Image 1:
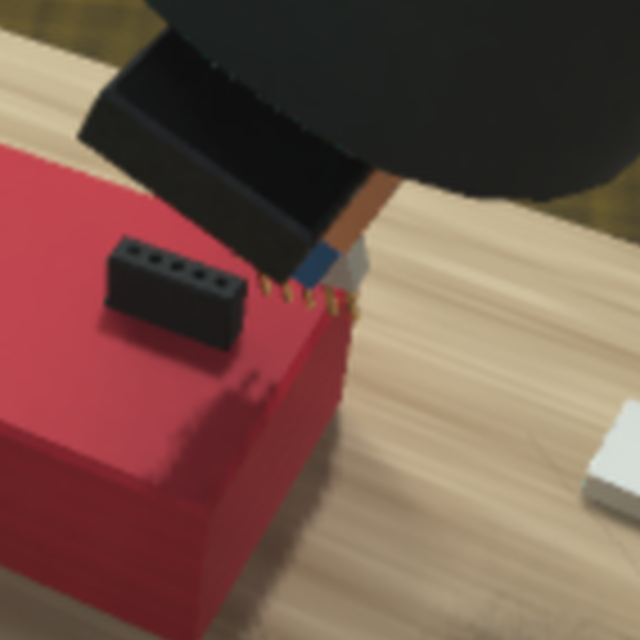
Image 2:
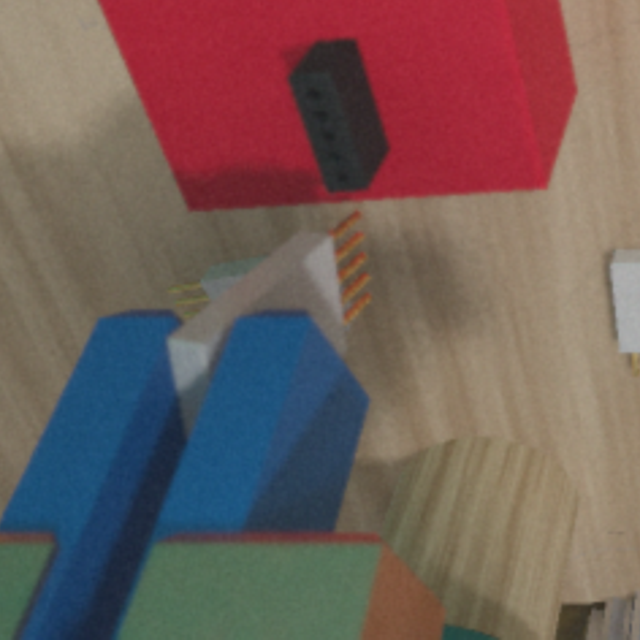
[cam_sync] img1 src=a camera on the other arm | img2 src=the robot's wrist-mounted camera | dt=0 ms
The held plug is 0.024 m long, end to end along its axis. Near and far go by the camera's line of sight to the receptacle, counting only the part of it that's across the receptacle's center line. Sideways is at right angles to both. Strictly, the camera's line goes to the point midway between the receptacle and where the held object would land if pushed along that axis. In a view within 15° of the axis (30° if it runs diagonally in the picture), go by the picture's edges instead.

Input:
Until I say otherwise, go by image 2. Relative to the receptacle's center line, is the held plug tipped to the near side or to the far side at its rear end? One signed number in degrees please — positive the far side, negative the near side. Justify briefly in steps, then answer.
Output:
If it were straight, the held plug would be seen about 46° from end-on
It's seen about 46° from end-on
Its rear end leans 46 - 46 = 0°
Answer: 0
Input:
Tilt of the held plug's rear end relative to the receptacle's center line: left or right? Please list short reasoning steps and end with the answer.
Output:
Tip at x=362, y=256
20 mm back along its center line: x=231, y=378
If it were straight, that would be at x=282, y=410
The difference has a component of 61.2 px left
At about 11.62 px/mm, that's 61.2 / 11.62 = 5.3 mm
Its rear end leans asin(5.3 / 20) = 15° that way, so its tip points right
Answer: Left
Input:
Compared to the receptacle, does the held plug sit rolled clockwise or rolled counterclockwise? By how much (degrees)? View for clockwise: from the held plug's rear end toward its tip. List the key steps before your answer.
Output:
Across its tip, its midline runs from x=357, y=210 to x=368, y=300
Matched to the receptacle, that would run from x=353, y=210 to x=371, y=301
So it's rolled about 4° clockwise
Answer: 4° clockwise
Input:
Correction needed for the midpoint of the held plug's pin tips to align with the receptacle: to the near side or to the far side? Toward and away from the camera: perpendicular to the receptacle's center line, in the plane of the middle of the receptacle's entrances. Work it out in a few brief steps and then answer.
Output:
Image 2: tip at x=362, y=256, receptacle at x=327, y=137
Image 1: tip at x=309, y=305, receptacle at x=177, y=266
Let g be the gap along the axis, d the offset away from image 2's camera, and s the offset to the right in image 2
s ≈ 9.2 mm
In image 2 it looks 9.0 mm out along the axis: 0.67 g + 0.74 d - 0.05 s = 9.0
In image 1 it looks -2.7 mm out along the axis: 0.74 g - 0.57 d + 0.34 s = -2.7
Solving: g = 1.2 mm, d = 11.7 mm
Answer: Near side
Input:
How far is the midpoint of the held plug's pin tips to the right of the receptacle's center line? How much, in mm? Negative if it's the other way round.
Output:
9.2
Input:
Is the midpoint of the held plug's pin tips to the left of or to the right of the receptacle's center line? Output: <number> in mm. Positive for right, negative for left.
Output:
9.2
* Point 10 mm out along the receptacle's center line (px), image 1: x=183, y=195
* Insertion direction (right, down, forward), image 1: [0.04, 0.80, 0.60]
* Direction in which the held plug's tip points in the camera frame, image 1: [0.29, 0.72, 0.63]
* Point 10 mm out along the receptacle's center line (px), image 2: x=284, y=200
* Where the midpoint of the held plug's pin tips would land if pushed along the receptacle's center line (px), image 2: x=366, y=249
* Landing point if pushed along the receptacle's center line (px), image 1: x=308, y=312
